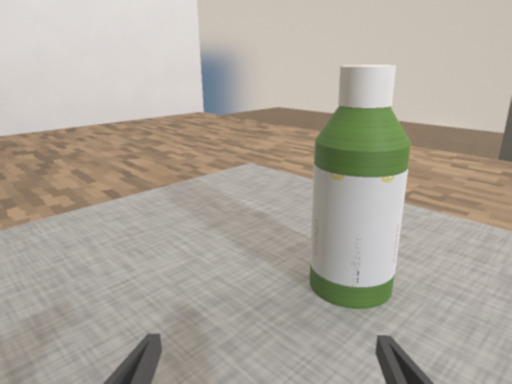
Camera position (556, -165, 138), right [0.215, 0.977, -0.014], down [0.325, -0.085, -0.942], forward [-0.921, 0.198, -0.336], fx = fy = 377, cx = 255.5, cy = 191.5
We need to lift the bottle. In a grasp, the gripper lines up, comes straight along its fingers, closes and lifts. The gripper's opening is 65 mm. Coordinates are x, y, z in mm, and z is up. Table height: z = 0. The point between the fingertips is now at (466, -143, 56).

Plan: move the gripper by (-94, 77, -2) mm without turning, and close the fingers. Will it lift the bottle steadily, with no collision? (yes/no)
yes

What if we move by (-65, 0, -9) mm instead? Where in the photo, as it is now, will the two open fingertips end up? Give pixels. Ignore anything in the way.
(165, 262) and (303, 262)

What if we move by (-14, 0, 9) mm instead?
(159, 291) and (357, 292)
